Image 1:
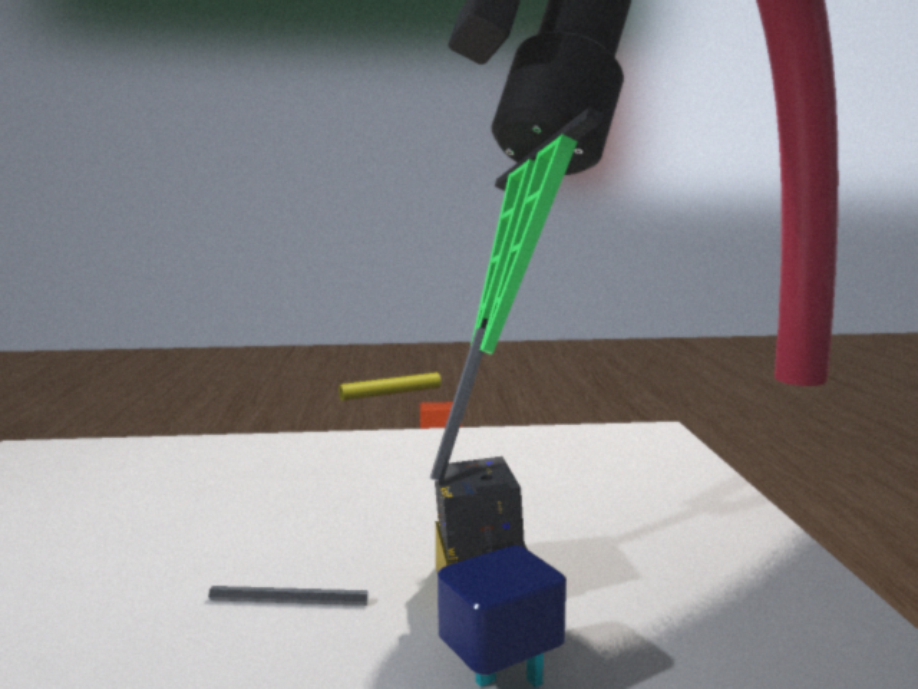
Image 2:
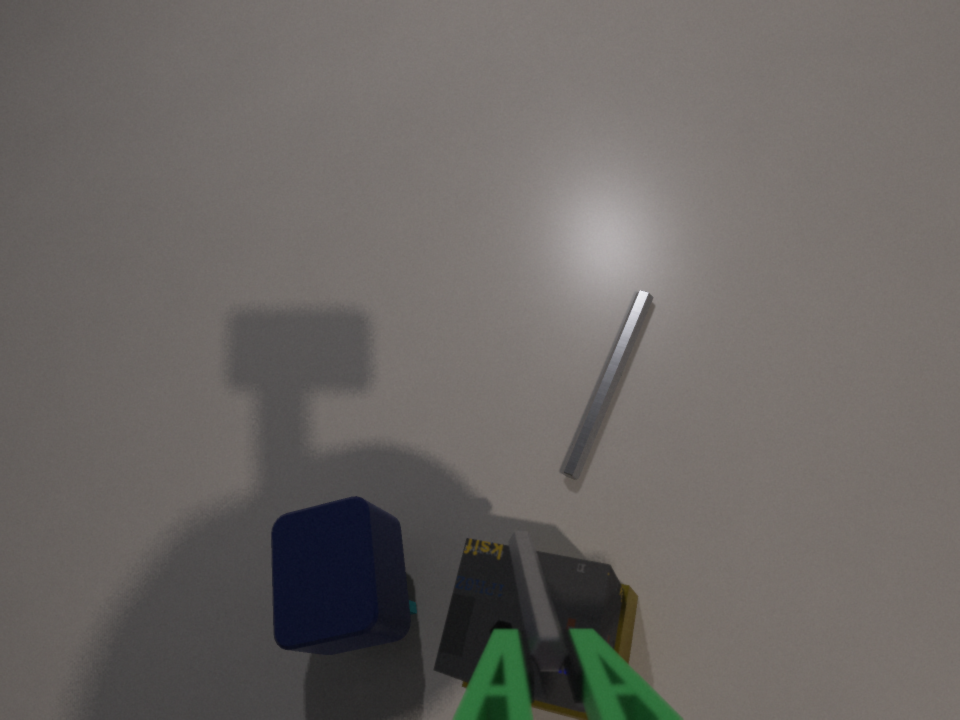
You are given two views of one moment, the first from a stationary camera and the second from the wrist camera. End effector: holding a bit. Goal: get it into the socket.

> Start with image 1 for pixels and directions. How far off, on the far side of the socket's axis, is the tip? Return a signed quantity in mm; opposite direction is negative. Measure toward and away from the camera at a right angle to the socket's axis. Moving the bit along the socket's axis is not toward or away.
-3.0

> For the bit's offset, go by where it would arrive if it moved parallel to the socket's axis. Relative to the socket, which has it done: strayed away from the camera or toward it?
toward

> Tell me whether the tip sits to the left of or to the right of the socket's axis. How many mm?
25.2 mm left

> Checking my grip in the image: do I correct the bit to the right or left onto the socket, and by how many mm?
Right, 25.2 mm

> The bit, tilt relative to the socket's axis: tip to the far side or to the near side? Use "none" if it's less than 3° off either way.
near side

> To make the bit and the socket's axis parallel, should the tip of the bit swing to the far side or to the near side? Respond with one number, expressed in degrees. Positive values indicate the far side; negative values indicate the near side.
+26

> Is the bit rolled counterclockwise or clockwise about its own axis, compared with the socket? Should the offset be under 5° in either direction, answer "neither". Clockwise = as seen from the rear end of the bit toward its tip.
counterclockwise
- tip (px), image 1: (435, 480)
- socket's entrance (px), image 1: (486, 477)
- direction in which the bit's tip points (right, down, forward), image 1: [-0.30, 0.93, -0.22]
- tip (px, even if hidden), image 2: (520, 541)
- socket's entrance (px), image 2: (502, 633)
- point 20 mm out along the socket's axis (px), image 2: (482, 620)
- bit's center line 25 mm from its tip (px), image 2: (527, 566)
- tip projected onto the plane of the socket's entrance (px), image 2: (522, 543)
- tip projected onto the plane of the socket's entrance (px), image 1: (436, 484)

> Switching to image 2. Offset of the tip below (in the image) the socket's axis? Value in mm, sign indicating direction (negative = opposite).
-24.6

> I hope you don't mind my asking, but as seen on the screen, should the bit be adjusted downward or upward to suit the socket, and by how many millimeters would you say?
Downward, 24.6 mm

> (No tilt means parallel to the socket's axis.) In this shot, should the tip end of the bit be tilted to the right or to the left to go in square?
It should be tilted to the right.

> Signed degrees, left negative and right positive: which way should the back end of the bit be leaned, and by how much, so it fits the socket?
-14°
